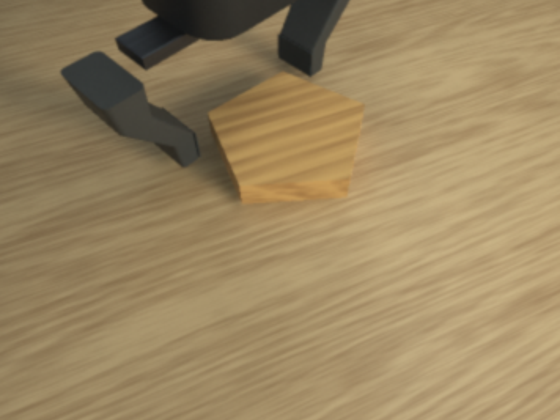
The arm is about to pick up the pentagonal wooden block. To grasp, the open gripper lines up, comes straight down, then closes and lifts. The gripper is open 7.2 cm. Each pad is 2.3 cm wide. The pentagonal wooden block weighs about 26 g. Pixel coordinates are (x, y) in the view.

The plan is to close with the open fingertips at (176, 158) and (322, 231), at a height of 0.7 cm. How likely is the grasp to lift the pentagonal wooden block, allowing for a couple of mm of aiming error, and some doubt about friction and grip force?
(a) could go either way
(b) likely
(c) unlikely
c
